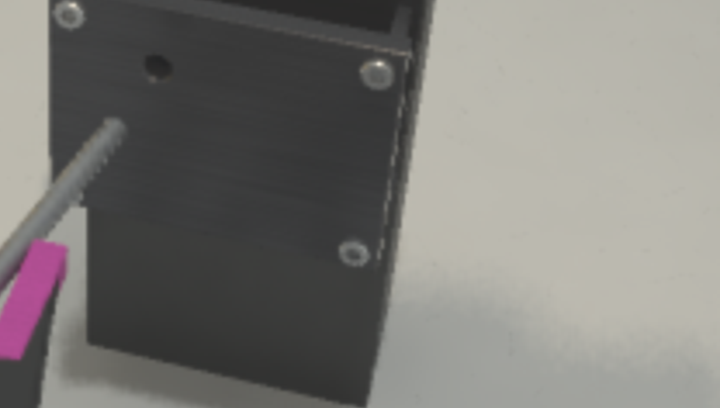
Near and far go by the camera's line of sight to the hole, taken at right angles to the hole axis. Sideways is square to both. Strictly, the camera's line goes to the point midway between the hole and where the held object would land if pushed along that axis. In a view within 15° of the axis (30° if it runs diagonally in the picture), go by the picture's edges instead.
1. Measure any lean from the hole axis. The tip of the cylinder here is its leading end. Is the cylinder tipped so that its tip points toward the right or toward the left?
Its tip points toward the right.

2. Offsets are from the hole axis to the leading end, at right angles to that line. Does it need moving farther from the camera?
No.

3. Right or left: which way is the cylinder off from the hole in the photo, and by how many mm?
Left, 1.6 mm

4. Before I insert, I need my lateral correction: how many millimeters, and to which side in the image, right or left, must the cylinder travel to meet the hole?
1.6 mm, right

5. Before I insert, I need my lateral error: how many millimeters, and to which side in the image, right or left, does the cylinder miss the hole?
1.6 mm, left
